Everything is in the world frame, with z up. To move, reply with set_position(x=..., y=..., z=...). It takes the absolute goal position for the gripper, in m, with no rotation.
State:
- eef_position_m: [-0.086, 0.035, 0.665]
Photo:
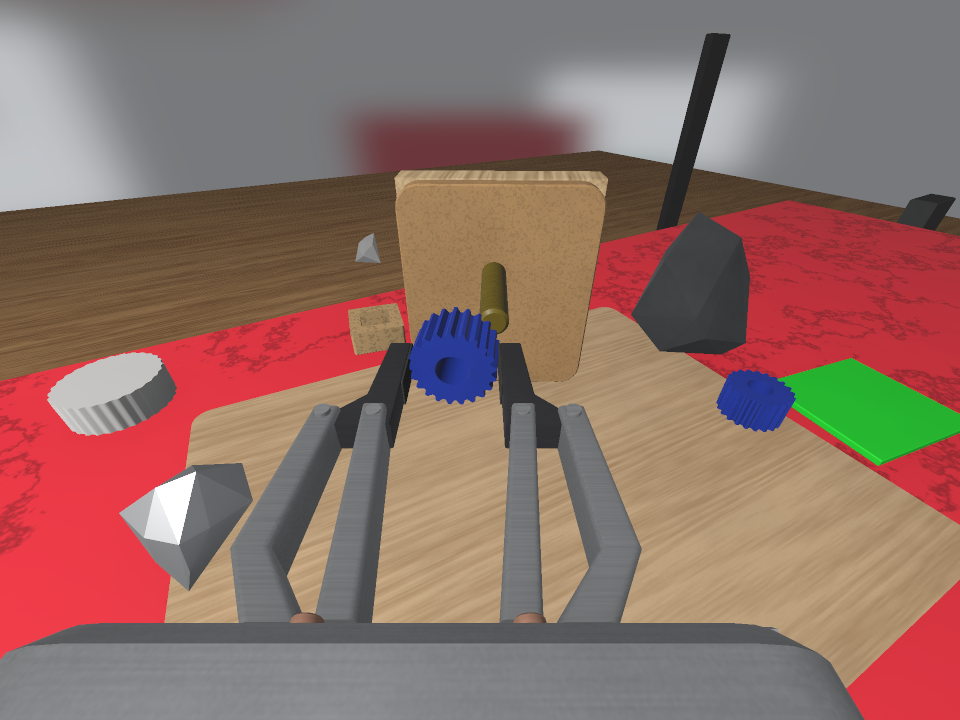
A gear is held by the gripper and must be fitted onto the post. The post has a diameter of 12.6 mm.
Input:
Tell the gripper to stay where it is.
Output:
set_position(x=-0.086, y=0.035, z=0.665)
